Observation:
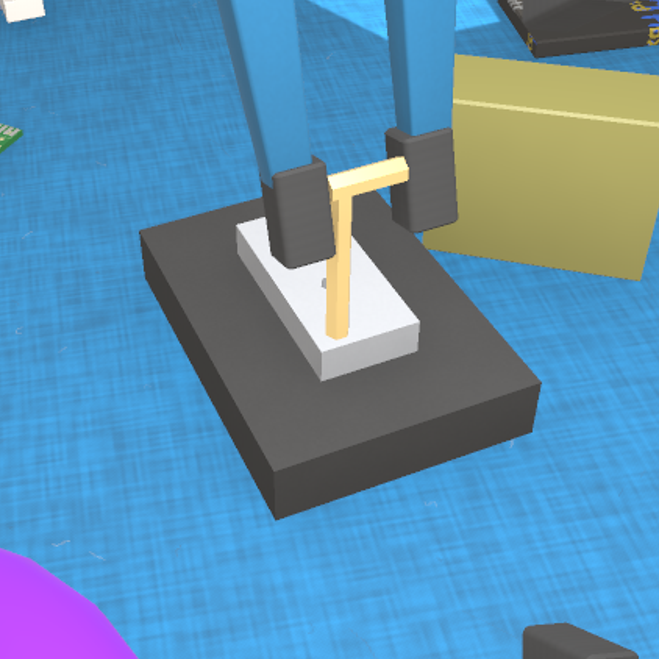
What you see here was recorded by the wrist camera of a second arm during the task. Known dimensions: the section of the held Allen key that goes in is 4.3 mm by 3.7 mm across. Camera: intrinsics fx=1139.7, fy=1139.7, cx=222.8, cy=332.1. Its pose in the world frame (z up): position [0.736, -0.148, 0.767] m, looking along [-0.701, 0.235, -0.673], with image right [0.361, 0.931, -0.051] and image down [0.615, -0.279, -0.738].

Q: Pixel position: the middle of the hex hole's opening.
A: [332, 283]

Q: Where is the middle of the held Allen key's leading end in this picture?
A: [337, 332]

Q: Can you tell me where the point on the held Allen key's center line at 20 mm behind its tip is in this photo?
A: [339, 238]

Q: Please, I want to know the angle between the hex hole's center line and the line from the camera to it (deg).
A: 50

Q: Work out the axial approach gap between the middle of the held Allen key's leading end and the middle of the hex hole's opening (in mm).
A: 11.4

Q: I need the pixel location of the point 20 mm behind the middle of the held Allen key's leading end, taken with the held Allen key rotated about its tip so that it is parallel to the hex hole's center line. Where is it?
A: [339, 239]

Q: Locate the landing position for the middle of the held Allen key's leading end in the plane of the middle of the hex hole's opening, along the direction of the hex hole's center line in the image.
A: [336, 380]

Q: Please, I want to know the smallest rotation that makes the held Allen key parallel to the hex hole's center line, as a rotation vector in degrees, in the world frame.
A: [0, 0, 0]

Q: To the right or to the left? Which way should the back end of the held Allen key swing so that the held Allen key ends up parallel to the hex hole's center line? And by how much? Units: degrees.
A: 0°

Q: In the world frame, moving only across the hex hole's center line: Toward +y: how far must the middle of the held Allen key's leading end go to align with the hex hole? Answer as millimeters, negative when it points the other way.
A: 10.8

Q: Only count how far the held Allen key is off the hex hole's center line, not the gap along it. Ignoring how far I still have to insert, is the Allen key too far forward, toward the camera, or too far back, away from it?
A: It's too far forward.

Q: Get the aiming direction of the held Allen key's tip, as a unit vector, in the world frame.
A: [0.00, 0.00, -1.00]

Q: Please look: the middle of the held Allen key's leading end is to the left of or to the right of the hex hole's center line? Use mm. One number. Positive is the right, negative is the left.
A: 1.0
